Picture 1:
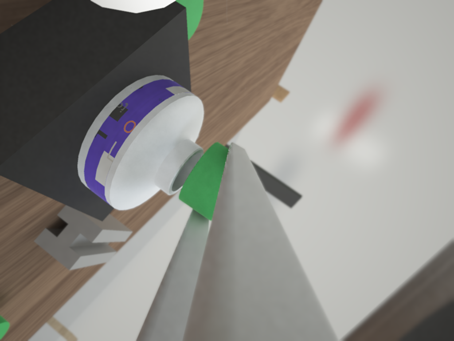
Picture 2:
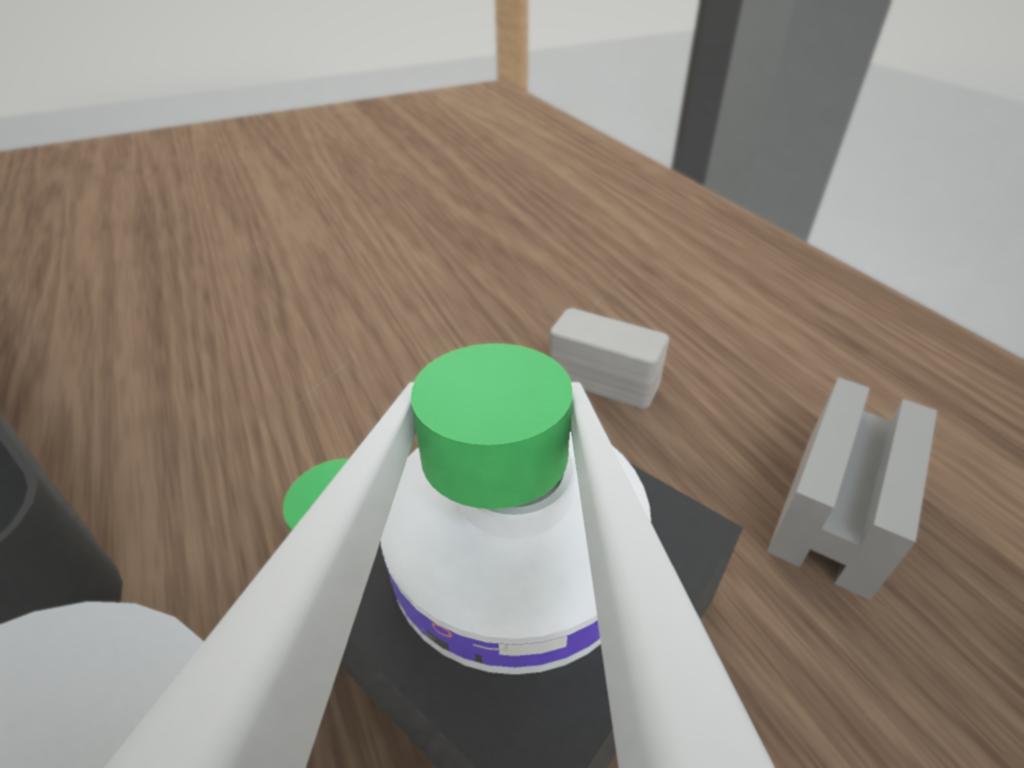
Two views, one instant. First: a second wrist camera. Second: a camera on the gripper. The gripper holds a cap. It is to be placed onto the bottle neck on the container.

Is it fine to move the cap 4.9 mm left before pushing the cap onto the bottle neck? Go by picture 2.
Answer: Not yet. That move goes the wrong way. Tilt the cap's back end 4° closer to the camera, pivoting on its leading end. Move the cap 4.9 mm right. Then guide it straight on.
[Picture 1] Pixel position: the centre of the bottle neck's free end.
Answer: (187, 172)
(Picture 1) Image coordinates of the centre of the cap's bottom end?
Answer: (199, 170)
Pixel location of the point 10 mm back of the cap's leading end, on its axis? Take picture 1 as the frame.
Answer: (214, 180)
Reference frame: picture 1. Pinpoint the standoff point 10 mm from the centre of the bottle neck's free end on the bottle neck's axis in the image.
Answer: (201, 182)
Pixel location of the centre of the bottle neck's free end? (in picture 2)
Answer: (514, 466)
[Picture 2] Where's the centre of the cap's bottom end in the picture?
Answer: (495, 452)
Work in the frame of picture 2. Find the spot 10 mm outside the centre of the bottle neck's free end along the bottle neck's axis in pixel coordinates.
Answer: (514, 439)
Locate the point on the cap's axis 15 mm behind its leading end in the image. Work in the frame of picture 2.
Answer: (492, 406)
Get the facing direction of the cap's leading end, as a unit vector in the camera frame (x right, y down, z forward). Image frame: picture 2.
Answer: [0.00, 0.79, 0.61]
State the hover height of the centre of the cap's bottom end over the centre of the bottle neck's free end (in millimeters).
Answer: 5.4
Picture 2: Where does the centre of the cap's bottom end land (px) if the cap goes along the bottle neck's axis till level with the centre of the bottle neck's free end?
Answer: (495, 466)
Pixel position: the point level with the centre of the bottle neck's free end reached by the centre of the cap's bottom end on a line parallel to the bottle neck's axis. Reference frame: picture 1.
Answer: (191, 165)
